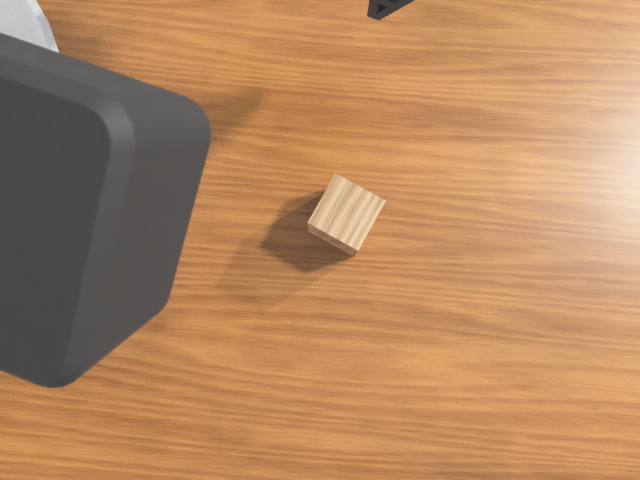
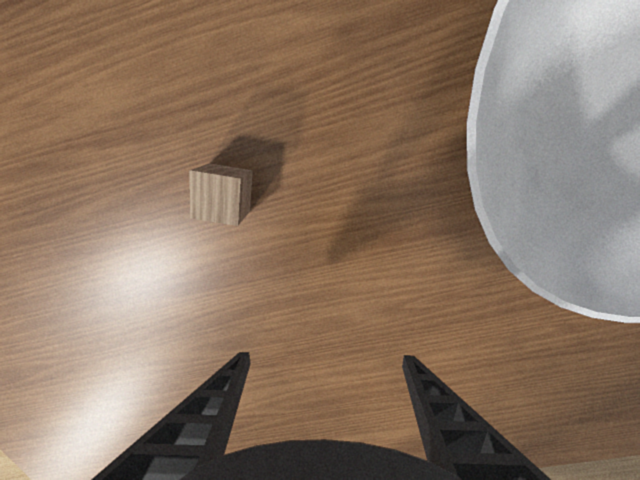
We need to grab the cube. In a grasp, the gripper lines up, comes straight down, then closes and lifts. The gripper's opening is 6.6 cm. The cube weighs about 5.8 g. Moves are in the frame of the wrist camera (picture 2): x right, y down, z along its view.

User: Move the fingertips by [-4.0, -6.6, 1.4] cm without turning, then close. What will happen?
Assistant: It's held firmly, and lifts cleanly.

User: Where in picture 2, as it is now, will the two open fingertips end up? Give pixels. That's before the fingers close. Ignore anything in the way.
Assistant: [174, 209] and [310, 211]

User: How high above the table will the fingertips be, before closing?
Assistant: 0.9 cm
